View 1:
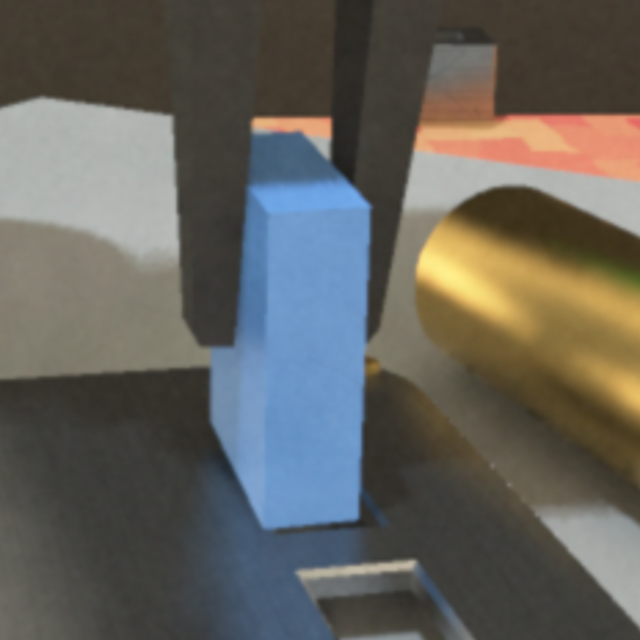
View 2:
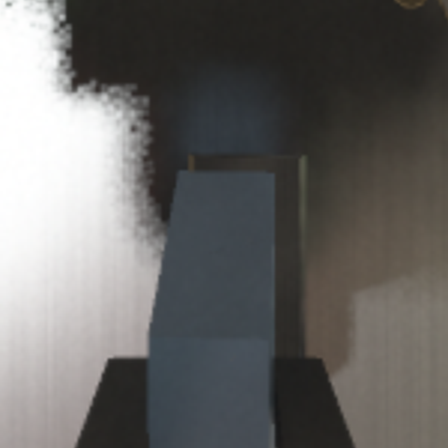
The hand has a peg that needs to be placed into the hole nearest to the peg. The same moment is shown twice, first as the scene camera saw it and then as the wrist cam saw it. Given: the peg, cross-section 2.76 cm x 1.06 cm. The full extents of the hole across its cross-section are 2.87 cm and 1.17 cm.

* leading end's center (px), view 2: (227, 295)
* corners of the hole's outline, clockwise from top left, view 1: (222, 433), (314, 427), (383, 523), (279, 531)
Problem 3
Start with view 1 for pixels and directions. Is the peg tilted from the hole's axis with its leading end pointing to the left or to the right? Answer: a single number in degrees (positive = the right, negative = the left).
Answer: 0
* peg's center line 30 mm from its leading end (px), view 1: (284, 223)
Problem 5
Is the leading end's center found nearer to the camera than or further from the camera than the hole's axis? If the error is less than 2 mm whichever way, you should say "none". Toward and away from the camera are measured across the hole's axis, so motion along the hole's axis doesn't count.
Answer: none
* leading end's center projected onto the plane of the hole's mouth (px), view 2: (227, 290)
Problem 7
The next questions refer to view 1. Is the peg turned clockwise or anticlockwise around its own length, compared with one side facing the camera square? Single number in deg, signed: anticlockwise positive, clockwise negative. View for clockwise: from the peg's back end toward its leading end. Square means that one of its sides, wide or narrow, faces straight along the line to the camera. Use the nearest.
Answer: 15
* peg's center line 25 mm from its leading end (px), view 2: (215, 421)
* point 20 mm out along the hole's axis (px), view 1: (302, 312)
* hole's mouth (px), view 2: (246, 290)
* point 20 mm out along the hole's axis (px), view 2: (244, 374)
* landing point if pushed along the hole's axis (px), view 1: (280, 477)
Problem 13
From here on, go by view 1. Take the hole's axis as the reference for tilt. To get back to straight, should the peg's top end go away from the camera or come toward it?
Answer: Away
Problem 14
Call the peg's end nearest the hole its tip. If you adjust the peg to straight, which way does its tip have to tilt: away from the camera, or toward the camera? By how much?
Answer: Toward the camera, 4 degrees
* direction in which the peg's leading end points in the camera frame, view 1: [0.00, 0.92, 0.40]
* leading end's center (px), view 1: (280, 467)
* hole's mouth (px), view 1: (298, 475)
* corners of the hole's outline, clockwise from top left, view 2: (194, 159), (299, 160), (299, 422), (194, 421)
